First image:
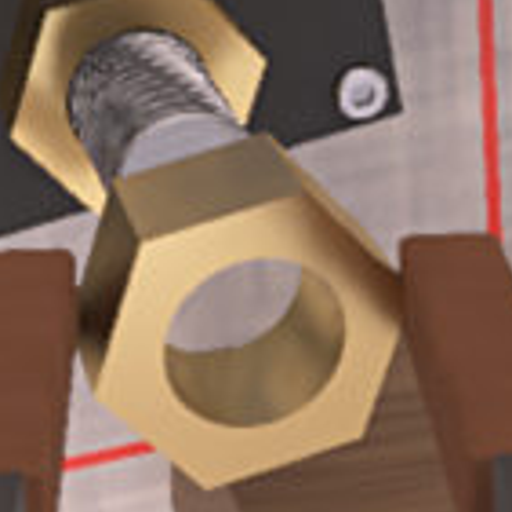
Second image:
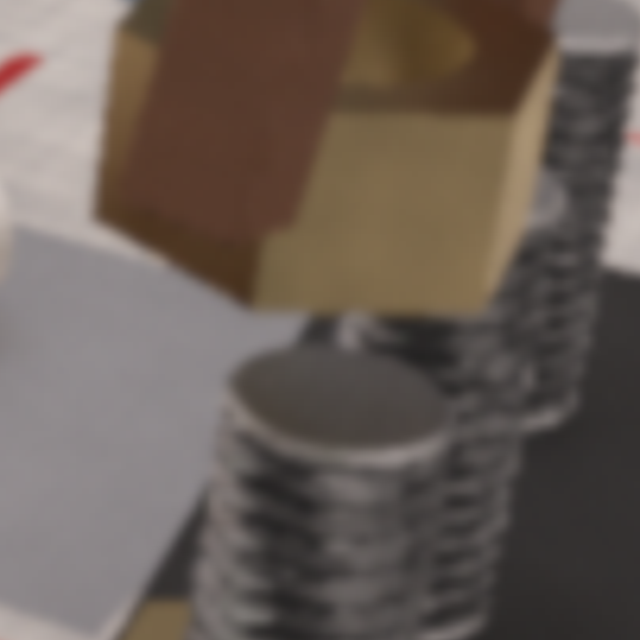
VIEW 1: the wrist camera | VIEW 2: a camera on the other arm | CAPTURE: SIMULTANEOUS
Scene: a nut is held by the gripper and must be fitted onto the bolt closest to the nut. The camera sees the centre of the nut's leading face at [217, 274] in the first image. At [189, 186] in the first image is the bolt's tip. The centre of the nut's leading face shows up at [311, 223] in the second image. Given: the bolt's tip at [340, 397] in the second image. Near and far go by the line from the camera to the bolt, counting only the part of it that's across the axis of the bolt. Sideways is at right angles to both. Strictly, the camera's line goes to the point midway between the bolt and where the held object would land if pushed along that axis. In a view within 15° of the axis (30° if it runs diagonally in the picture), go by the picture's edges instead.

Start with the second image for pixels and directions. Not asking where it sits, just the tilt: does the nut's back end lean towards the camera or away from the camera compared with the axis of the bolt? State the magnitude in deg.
0°
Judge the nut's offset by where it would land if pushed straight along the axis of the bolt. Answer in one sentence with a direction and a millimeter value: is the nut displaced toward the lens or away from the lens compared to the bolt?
It is displaced 1.6 mm away from the lens.
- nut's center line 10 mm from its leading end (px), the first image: [244, 324]
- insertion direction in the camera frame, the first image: [-0.23, -0.35, 0.91]
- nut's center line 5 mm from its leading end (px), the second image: [322, 153]
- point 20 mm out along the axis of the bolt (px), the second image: [385, 119]
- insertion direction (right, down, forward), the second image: [-0.11, 0.89, 0.43]
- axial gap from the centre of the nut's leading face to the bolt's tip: 11.3 mm
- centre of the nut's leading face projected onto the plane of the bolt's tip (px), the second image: [287, 377]
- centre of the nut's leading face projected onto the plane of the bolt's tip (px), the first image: [189, 223]
